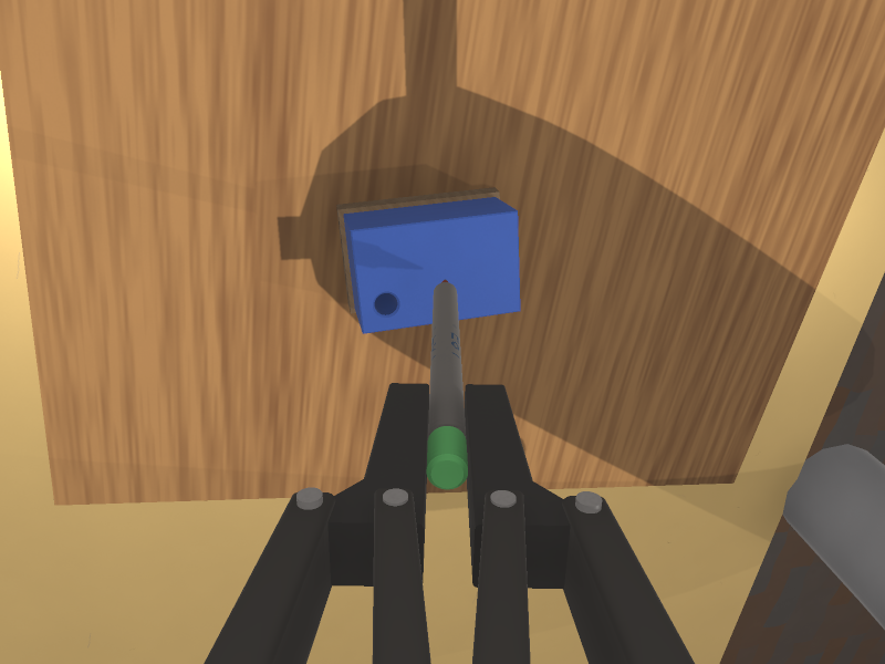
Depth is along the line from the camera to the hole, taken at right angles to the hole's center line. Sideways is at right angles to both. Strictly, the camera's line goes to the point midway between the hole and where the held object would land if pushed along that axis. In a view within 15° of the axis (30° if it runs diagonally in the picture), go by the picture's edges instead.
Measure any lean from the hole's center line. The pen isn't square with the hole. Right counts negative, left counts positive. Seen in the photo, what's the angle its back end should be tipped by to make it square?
-11°
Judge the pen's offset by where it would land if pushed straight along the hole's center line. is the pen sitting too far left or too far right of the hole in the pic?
too far right
